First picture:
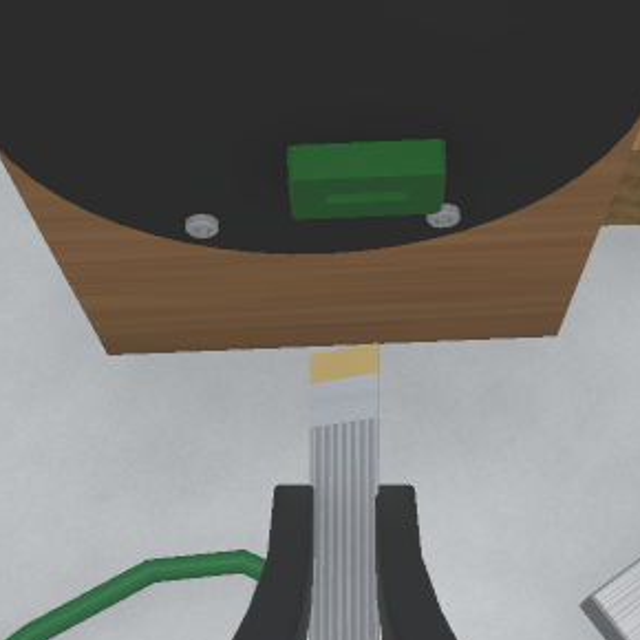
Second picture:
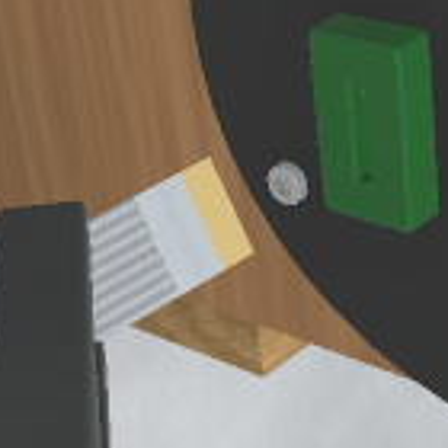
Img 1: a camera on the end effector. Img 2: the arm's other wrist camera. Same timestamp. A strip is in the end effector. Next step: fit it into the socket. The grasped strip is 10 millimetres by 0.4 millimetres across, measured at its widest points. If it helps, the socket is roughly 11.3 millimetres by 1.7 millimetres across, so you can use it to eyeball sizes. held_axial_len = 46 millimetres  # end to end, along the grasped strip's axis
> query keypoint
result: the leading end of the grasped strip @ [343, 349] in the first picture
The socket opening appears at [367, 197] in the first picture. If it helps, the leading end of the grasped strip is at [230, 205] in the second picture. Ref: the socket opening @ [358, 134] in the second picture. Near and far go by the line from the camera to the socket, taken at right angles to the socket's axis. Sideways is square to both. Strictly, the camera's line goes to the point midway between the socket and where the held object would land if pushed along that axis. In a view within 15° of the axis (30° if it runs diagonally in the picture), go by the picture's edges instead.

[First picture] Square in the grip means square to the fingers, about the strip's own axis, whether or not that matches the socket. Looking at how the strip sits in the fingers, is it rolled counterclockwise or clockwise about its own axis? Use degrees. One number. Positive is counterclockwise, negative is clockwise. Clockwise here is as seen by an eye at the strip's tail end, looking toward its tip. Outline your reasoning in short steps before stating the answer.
Across its tip, its midline runs from [310, 355] to [377, 343]
Square in the fingers, that would run from [305, 349] to [382, 349]
So it's rolled about 29° counterclockwise
Answer: 29
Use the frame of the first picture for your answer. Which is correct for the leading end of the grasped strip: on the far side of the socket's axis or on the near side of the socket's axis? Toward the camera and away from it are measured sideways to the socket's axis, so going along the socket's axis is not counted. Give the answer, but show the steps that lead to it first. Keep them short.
The first picture: tip at [343, 349], socket at [367, 197]
The second picture: tip at [230, 205], socket at [358, 134]
Let g be the gap along the axis, d the offset away from the first picture's camera, and s the offset to the right in the first picture
s ≈ -4.1 mm
In the first picture it looks 19.1 mm out along the axis: 0.88 g + 0.48 d + 0.01 s = 19.1
In the second picture it looks -1.2 mm across the axis (down is positive): -0.61 d + 0.79 s = -1.2
Solving: g = 23.6 mm, d = -3.3 mm
Answer: near side
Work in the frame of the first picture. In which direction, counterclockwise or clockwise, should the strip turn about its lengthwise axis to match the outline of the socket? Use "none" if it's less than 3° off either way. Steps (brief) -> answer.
Across its tip, its midline runs from [310, 355] to [377, 343]
Matched to the socket, that would run from [305, 349] to [382, 349]
So it's rolled about 28° counterclockwise
Answer: clockwise
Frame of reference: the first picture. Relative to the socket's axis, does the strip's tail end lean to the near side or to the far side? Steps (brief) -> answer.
Tip at [343, 349]
30 mm back along its center line: [343, 576]
If it were straight, that would be at [353, 574]
The difference has a component of 2.2 px to the far side
At about 1.56 px/mm, that's 2.2 / 1.56 = 1.4 mm
Its tail end leans asin(1.4 / 30) = 3° that way, so its tip points to the near side
Answer: far side
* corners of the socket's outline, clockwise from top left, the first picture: [326, 196], [408, 192], [407, 198], [326, 202]
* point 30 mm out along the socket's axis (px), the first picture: [376, 402]
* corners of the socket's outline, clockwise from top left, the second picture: [347, 83], [361, 86], [369, 183], [356, 180]
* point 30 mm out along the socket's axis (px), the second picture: [165, 263]
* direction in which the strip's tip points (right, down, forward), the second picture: [0.74, -0.42, 0.52]
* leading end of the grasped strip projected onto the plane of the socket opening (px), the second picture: [381, 104]
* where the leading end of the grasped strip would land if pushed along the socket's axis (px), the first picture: [337, 186]
